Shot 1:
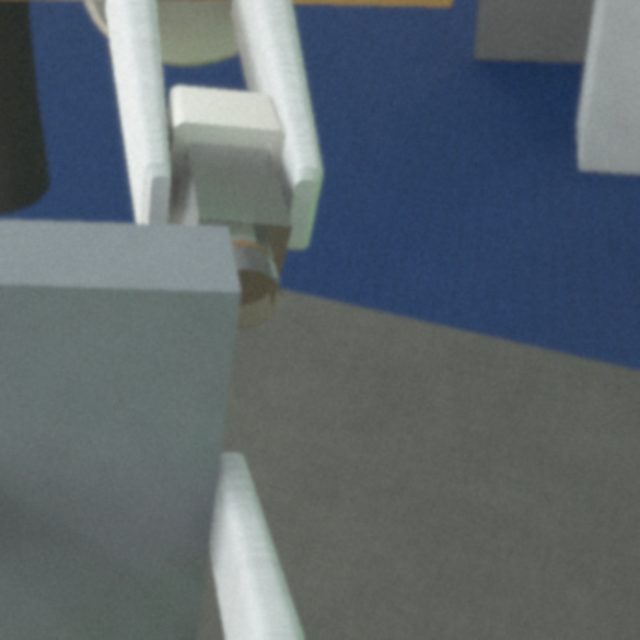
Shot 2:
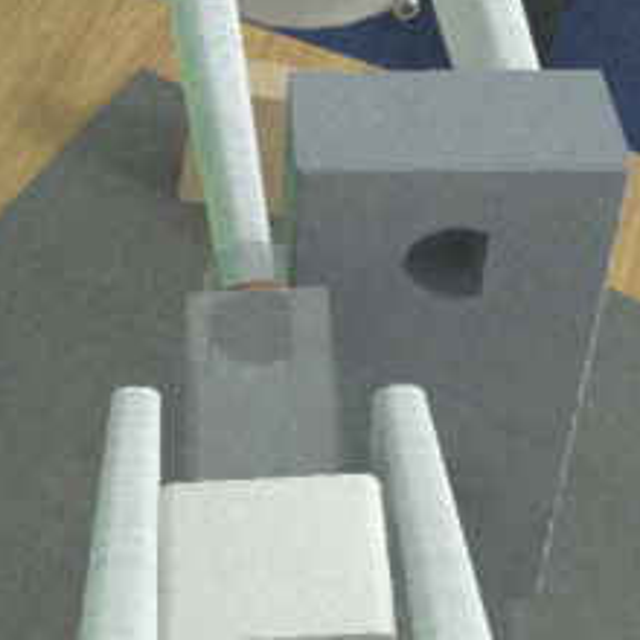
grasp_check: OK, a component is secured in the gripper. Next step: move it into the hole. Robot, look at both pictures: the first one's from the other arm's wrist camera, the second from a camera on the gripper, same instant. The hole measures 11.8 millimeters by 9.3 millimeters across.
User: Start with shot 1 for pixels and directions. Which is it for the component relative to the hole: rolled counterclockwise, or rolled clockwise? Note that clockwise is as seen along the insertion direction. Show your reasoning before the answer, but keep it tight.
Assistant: Across its tip, its midline runs from (215, 296) to (272, 301)
Matched to the hole, that would run from (215, 298) to (272, 300)
So it's rolled about 4° counterclockwise
Final answer: counterclockwise
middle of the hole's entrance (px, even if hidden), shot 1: (96, 303)
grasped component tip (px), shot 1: (243, 299)
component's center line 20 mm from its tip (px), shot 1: (229, 226)
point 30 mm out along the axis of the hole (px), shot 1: (97, 199)
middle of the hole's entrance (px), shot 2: (454, 265)
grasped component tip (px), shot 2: (256, 276)
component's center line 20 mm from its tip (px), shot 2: (265, 428)
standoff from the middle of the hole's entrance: 1.8 mm
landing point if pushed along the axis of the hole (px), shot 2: (256, 263)
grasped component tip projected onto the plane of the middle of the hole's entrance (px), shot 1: (245, 306)
